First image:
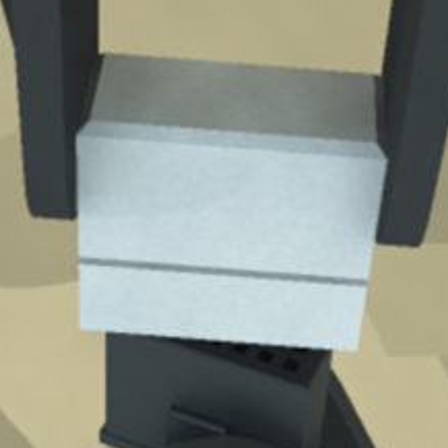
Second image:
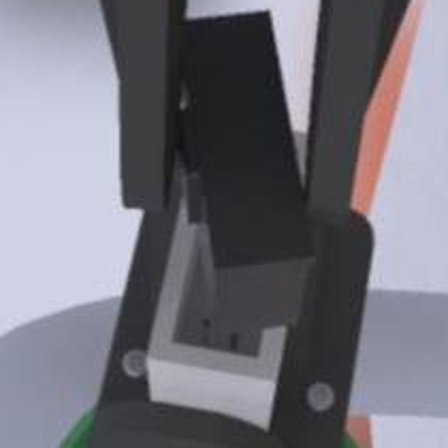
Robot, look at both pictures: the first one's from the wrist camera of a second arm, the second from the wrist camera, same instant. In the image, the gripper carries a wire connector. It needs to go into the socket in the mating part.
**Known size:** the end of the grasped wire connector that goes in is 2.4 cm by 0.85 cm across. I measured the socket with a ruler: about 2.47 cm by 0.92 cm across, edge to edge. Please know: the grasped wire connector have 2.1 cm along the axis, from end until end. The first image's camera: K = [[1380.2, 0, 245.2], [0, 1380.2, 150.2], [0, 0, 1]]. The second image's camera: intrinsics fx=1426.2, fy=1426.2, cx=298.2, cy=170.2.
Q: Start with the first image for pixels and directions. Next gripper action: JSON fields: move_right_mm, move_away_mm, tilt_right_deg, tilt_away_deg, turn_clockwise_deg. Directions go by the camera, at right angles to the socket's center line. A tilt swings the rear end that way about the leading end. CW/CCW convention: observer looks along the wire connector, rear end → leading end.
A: {"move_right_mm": 0.0, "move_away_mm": 0.0, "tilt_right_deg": 0, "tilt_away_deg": 0, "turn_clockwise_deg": 19}
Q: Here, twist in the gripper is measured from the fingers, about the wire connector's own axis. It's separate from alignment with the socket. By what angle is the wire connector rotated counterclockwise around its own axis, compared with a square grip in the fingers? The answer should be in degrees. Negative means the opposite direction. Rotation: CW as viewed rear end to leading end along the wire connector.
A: 12.9
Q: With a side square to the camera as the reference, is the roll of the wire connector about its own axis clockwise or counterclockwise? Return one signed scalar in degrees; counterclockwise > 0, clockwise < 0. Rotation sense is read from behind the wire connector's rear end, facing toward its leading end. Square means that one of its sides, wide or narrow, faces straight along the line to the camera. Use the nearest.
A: 19.9
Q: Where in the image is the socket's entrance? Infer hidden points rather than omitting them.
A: [222, 295]
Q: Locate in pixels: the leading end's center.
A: [220, 330]
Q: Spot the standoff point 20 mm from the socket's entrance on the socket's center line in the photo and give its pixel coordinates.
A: [213, 418]
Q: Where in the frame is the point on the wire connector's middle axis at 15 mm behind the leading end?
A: [213, 420]
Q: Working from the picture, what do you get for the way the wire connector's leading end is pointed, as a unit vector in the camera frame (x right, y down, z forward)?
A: [0.06, -0.79, -0.62]
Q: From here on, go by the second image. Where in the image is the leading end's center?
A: [238, 222]
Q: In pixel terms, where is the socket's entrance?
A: [236, 242]
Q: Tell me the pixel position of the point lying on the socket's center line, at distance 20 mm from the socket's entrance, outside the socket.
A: [241, 162]
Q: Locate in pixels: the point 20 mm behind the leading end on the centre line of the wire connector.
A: [243, 136]
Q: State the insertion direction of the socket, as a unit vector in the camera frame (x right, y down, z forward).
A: [-0.06, 0.43, 0.90]
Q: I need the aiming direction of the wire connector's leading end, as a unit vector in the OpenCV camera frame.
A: [-0.06, 0.43, 0.90]
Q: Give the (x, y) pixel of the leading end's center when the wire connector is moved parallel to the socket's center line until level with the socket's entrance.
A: [236, 242]
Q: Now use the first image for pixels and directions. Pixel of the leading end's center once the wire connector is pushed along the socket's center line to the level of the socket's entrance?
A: [222, 295]
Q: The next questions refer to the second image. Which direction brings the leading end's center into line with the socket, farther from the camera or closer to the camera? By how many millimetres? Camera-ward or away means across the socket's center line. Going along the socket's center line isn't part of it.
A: 0.0 mm
